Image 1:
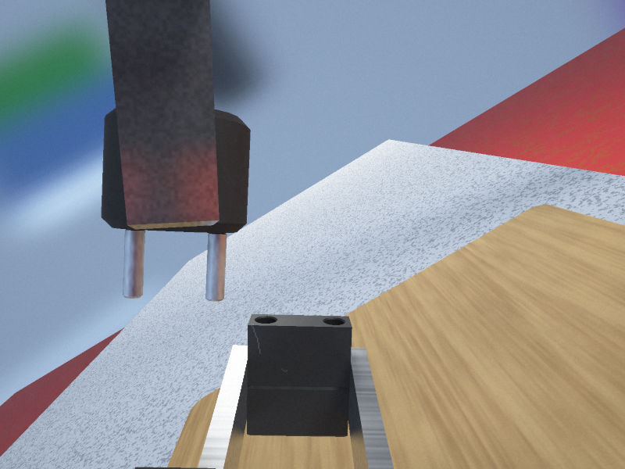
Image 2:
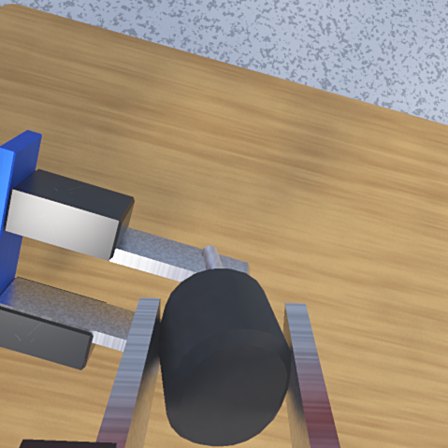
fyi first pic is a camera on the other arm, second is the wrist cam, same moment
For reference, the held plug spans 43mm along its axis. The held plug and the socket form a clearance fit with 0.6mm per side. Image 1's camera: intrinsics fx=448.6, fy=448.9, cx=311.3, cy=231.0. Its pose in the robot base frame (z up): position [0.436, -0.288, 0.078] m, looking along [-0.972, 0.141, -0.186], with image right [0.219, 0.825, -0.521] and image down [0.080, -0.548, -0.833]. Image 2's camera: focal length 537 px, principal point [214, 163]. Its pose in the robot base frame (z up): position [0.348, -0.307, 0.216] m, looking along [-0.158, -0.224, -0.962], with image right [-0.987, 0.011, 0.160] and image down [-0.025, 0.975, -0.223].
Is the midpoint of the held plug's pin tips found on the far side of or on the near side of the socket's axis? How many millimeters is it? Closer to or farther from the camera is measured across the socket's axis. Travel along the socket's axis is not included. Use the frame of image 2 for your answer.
34 mm to the near side
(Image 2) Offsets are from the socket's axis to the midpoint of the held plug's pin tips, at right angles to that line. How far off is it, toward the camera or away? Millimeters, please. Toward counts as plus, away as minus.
+34 mm
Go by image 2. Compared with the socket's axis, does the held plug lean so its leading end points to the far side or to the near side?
near side
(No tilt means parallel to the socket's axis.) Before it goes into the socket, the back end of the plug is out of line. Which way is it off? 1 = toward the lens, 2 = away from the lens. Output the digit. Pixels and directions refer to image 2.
2
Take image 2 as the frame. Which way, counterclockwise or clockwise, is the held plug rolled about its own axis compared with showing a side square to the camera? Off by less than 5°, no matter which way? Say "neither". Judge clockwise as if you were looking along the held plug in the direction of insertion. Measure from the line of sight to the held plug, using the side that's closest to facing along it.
clockwise
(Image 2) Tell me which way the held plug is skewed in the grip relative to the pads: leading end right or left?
left
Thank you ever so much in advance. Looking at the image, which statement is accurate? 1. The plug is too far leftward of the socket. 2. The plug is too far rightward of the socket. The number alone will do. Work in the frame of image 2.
1
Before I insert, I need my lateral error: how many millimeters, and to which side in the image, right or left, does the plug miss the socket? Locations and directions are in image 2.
5 mm, left
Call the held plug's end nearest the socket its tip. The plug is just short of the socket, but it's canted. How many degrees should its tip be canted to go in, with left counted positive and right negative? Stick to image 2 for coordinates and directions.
-6°
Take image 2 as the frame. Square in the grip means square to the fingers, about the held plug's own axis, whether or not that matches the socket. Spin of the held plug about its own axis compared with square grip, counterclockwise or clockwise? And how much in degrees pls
14° clockwise
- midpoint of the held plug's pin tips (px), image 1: [173, 298]
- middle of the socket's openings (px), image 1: [300, 320]
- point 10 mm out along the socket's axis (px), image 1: [301, 285]
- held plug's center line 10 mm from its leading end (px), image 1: [175, 256]
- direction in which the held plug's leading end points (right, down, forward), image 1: [-0.05, 1.00, 0.02]
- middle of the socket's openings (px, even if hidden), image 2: [226, 350]
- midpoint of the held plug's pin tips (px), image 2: [200, 280]
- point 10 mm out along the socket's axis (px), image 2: [230, 372]
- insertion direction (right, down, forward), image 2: [-0.07, -0.34, 0.94]
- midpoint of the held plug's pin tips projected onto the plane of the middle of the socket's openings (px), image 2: [198, 260]
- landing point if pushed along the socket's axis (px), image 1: [174, 343]
